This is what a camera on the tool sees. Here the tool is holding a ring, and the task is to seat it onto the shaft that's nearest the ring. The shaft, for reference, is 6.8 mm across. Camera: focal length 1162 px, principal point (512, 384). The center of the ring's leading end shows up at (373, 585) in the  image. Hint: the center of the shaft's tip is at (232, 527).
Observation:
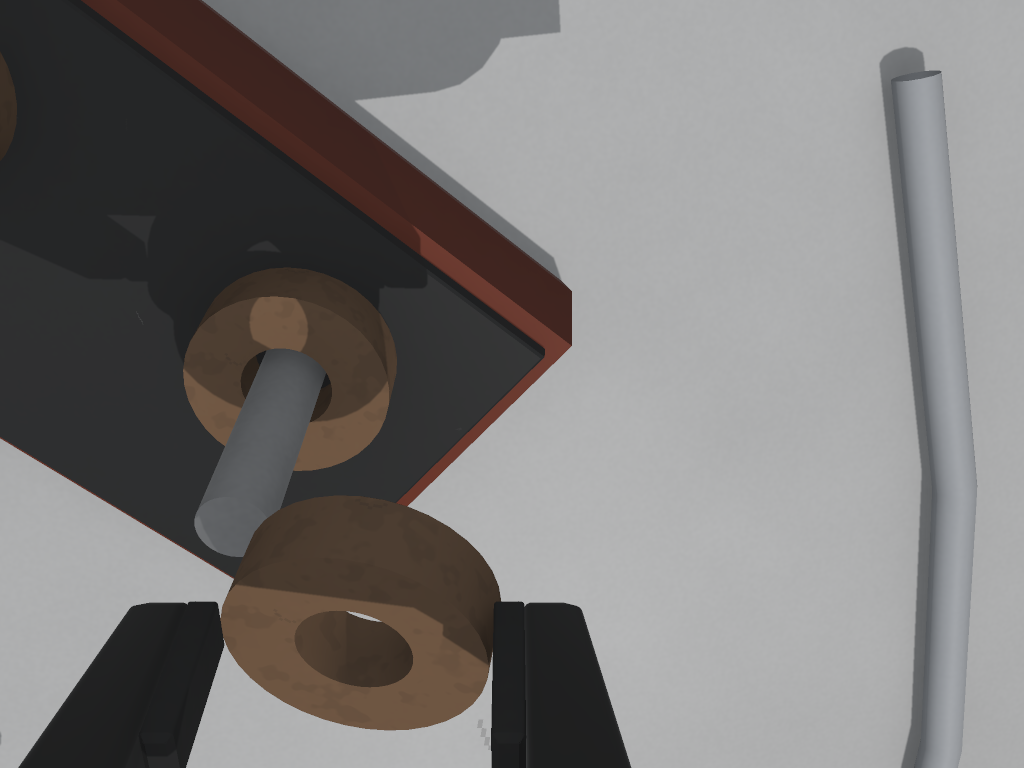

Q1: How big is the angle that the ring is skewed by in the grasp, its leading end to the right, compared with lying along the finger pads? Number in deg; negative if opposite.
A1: 8.4
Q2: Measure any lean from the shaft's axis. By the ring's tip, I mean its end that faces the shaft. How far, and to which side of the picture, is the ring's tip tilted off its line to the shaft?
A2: 3.3° to the right
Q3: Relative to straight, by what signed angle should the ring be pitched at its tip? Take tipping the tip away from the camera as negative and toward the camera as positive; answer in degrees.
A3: -9.1°
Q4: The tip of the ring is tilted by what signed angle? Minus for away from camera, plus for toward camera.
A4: +9.1°
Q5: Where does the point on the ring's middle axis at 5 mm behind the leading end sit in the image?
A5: (359, 632)
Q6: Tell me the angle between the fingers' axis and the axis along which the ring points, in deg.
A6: 13.7 deg
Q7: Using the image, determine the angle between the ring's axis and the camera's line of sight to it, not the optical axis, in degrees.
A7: 52.0 deg
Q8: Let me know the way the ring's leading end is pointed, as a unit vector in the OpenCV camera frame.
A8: [0.15, -0.64, 0.76]
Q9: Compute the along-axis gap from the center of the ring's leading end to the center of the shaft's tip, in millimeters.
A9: 6.3 mm
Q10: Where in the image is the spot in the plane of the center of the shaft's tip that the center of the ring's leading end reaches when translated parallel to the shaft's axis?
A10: (383, 536)
